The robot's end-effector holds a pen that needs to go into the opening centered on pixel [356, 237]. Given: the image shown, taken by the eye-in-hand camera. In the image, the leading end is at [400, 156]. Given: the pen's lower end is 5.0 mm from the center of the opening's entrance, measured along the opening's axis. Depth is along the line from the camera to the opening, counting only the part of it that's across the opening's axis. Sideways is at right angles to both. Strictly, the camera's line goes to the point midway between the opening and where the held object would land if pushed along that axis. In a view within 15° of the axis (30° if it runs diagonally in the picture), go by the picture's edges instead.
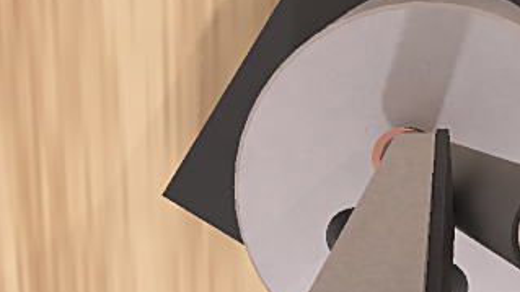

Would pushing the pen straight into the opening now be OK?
Not yet. Swing the pen's tail end 11 degrees left and 12 degrees away from the camera, pivoting on its leading end. Move the pen 2 mm left and 18 mm away from the camera. Then slide it straight in.
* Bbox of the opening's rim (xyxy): [326, 207, 387, 266]
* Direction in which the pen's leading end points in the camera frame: [-0.29, -0.15, 0.94]
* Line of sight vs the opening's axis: 18 degrees
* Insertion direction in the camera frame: [-0.03, -0.28, 0.96]
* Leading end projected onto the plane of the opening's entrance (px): [402, 150]
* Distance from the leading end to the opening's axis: 18 mm
